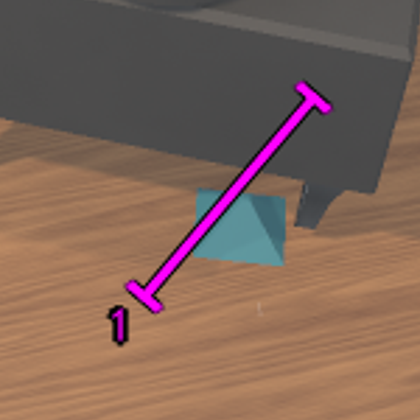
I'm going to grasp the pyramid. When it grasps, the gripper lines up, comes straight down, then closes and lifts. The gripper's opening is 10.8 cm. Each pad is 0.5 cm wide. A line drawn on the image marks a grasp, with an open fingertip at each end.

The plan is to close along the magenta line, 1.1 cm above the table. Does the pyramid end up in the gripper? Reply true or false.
false
